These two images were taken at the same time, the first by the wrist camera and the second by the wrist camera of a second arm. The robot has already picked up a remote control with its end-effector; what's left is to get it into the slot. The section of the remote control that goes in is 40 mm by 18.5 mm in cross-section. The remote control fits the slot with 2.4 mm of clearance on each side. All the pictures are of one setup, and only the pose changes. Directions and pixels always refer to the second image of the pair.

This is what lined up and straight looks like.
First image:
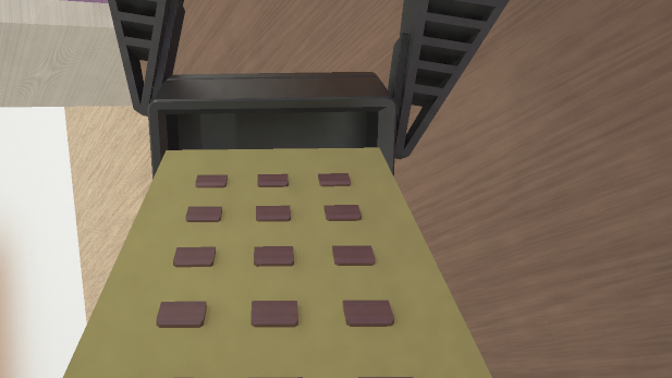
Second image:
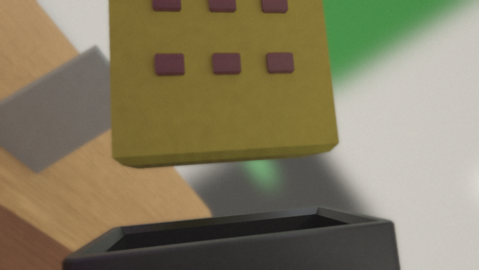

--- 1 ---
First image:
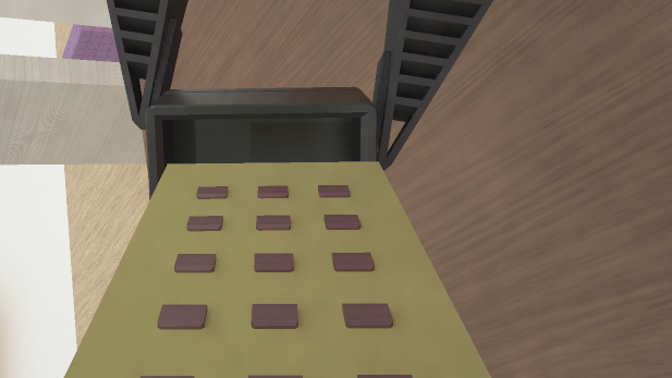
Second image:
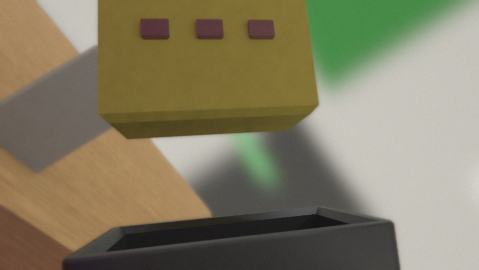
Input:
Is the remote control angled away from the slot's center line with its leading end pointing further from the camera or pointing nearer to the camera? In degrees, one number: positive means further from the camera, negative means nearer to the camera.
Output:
-3
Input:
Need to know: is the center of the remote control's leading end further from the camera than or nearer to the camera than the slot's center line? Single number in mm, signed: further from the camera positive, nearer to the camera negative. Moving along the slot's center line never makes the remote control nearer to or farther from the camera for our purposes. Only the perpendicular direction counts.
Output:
1.0
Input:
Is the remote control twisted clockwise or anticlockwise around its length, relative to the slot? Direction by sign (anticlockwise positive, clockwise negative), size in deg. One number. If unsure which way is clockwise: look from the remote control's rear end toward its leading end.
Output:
0
